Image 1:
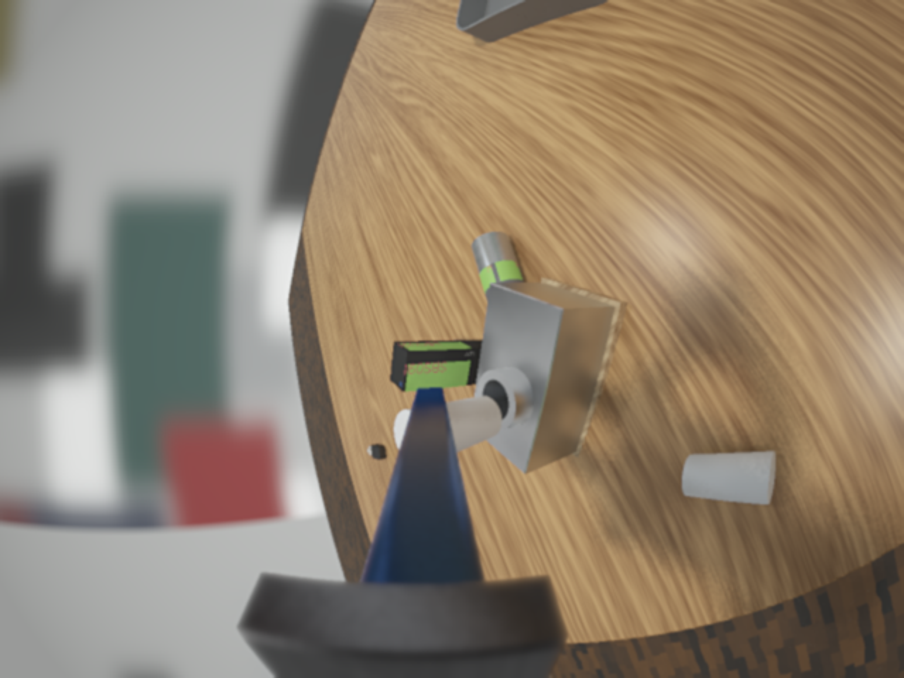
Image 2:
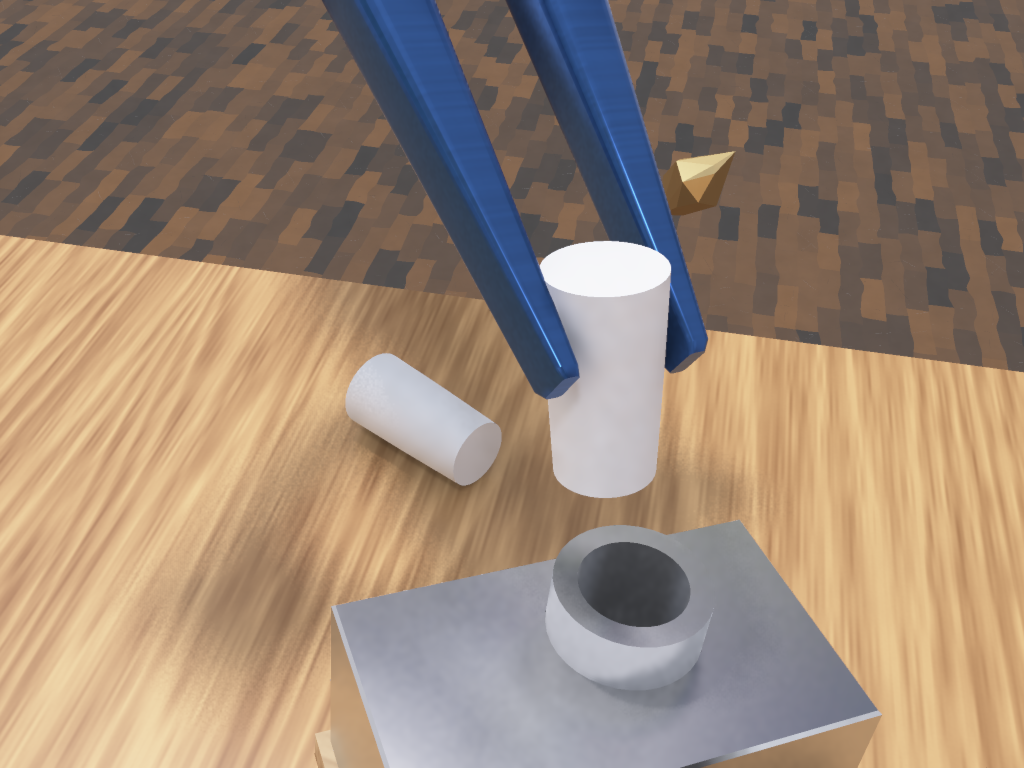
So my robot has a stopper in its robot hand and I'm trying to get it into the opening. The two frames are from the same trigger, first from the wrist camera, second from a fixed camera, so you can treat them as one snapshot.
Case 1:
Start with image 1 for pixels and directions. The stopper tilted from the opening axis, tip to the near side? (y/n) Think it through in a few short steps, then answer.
If it were straight, the stopper would be seen about 55° from end-on
It's seen about 45° from end-on
Its tail end leans 55 - 45 = 10° to the near side, so its tip points to the far side
Answer: No
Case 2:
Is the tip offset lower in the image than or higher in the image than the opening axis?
Lower
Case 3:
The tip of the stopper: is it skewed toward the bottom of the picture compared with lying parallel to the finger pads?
Yes
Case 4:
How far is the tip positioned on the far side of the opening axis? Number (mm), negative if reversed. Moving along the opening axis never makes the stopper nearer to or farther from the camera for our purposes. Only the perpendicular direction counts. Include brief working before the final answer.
Image 1: tip at (485, 417), opening at (495, 400)
Image 2: tip at (604, 467), opening at (633, 582)
Let g be the gap along the axis, d the offset away from image 1's camera, and s the offset downward in image 1
s ≈ 6.2 mm
In image 1 it looks 5.6 mm out along the axis: 0.8 g + 0.6 d - 0.01 s = 5.6
In image 2 it looks -9.6 mm across the axis (right is positive): 0.95 d + 0.31 s = -9.6
Solving: g = 16.2 mm, d = -12.1 mm
Answer: -12.1
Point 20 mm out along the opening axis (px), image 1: (460, 408)
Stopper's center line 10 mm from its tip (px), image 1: (468, 422)
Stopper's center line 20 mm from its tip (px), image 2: (604, 369)
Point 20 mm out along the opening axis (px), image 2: (653, 500)
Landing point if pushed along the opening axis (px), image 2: (591, 533)
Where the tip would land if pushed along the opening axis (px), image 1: (514, 409)
